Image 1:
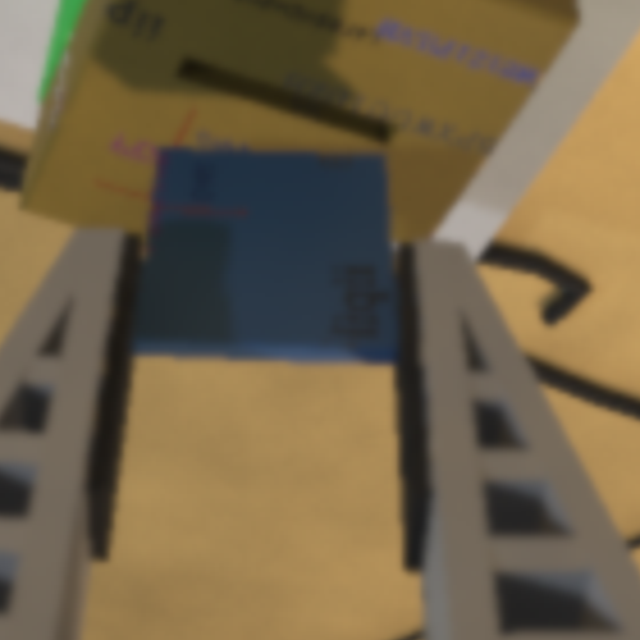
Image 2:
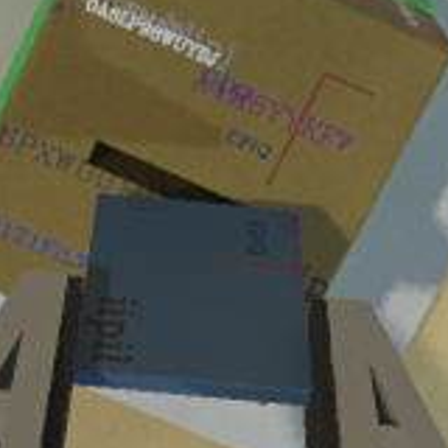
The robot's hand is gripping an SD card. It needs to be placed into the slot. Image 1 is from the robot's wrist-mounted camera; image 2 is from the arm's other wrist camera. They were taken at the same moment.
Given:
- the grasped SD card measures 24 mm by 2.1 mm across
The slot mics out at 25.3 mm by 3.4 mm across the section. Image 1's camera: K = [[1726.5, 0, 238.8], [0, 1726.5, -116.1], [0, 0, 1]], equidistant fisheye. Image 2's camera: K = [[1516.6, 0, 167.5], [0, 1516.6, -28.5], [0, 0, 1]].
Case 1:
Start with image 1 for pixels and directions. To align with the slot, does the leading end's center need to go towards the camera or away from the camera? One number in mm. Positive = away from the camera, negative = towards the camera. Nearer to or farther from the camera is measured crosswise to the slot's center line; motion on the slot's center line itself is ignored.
-1.1

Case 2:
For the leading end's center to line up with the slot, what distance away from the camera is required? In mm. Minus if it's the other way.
-1.1

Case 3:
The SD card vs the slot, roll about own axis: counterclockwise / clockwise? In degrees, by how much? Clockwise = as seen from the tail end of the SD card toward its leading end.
counterclockwise, 20°

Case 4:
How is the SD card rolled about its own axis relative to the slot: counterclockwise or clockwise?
counterclockwise

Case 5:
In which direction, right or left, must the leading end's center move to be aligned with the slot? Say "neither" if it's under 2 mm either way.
neither

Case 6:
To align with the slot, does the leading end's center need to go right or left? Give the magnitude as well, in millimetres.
right, 1.3 mm

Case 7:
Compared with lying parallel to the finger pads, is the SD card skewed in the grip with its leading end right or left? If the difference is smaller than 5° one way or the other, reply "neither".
neither

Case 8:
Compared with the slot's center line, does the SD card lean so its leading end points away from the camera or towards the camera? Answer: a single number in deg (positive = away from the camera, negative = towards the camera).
+12

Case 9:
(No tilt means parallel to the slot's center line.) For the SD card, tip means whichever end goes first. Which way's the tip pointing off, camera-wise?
Away from the camera.
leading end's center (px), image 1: [272, 157]
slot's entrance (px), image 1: [288, 101]
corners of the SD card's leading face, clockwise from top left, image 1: [158, 145], [386, 153], [385, 169], [158, 161]
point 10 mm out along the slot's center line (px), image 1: [284, 168]
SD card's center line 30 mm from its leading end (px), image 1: [265, 340]
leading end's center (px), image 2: [197, 208]
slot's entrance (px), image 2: [184, 192]
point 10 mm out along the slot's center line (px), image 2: [185, 223]
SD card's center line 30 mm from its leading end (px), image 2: [191, 375]
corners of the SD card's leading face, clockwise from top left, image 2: [97, 191], [299, 210], [296, 225], [96, 206]
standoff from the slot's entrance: 7.6 mm
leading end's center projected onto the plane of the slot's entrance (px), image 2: [195, 185]
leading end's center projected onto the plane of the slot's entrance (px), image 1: [275, 108]
